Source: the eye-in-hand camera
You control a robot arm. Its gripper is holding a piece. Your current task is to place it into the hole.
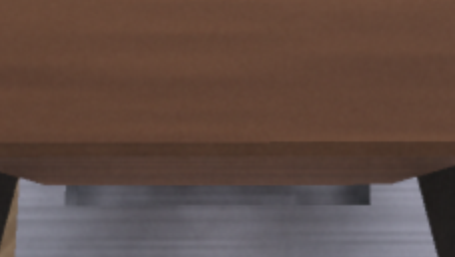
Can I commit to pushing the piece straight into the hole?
Not yet. Move the piece 1 mm toward the bottom of the picture. Then slide it straight in.

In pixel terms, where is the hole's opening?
(218, 147)

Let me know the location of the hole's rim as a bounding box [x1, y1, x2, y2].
[64, 90, 370, 205]

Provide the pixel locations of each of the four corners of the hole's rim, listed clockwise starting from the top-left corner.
(69, 90), (366, 90), (370, 205), (64, 205)

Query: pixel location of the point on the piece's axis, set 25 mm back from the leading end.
(218, 99)

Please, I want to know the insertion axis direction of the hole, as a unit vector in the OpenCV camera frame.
[-0.02, 0.33, 0.94]

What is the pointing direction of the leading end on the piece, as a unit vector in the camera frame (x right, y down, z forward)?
[-0.02, 0.33, 0.94]

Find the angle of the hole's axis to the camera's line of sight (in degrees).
4

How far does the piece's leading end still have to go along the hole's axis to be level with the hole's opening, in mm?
Hard to tell when looking along the axis: roughly 18 to 35 mm. A side view would help.

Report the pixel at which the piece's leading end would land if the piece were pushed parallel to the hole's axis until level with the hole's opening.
(218, 137)

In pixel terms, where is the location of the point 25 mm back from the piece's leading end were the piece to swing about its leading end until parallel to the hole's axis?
(218, 99)

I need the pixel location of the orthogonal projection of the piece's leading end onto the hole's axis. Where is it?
(218, 134)

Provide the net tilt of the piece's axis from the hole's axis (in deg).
0
